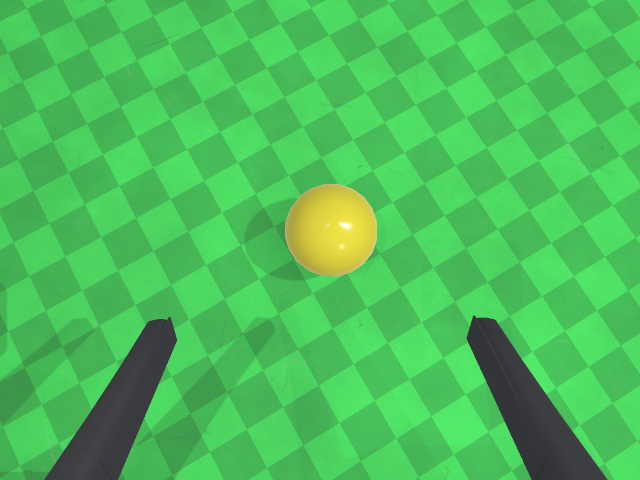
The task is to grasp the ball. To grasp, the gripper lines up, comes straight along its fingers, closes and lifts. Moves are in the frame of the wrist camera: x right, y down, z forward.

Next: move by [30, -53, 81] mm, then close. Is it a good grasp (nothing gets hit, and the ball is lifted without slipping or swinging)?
No

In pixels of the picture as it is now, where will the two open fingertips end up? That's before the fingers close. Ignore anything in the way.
[290, 192] and [464, 192]

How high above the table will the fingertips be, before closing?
29 mm

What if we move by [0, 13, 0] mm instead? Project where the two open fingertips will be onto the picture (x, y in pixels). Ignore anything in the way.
[174, 371] and [469, 369]

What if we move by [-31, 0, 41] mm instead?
[139, 305] and [357, 304]

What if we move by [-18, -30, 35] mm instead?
[165, 234] and [391, 233]

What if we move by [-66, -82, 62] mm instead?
[89, 127] and [281, 127]

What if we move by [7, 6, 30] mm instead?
[221, 324] and [454, 322]

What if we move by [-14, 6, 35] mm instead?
[173, 322] and [400, 321]

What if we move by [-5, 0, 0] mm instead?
[157, 328] and [453, 327]
